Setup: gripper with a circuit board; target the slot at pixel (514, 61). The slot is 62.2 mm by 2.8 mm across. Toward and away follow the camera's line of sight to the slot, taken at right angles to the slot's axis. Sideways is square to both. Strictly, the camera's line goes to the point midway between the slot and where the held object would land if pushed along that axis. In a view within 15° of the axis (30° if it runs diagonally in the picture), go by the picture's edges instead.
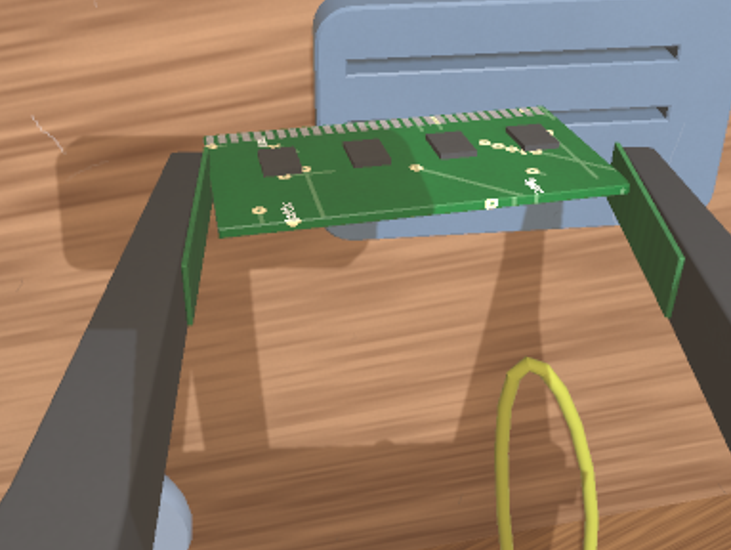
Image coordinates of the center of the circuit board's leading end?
[378, 124]

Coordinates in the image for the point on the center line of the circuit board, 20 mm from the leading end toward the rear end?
[409, 172]

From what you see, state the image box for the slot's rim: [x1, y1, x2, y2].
[347, 46, 679, 75]

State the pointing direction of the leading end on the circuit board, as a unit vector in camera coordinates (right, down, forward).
[-0.20, -0.35, 0.92]

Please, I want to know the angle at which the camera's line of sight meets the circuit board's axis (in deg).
26°

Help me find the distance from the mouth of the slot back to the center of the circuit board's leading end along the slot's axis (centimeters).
1.1 cm

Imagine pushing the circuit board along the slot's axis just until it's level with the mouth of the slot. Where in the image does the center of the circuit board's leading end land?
[371, 95]

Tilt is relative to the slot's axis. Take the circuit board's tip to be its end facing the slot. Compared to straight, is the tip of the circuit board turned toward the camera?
No

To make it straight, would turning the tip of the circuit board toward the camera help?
Yes

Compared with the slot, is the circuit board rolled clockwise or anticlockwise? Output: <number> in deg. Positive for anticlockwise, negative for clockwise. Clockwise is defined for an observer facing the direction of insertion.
-1

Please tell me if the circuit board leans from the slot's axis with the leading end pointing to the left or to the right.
Left

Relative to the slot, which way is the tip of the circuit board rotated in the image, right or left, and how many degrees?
Left, 9 degrees
